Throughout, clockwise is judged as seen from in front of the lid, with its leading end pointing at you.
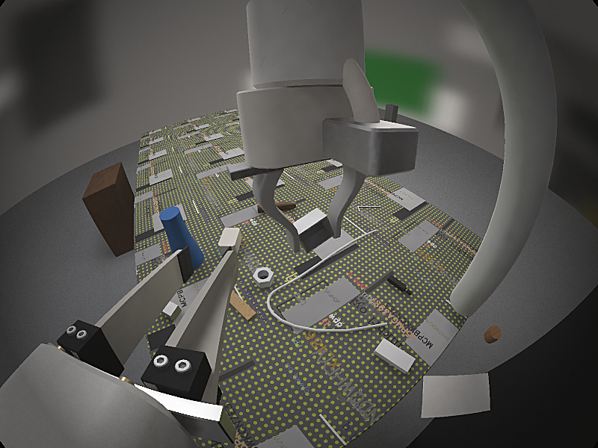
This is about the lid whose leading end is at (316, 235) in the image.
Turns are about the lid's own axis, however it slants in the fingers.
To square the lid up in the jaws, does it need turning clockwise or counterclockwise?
Clockwise

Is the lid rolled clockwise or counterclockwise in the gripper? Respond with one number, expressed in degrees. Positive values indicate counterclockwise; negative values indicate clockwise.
19
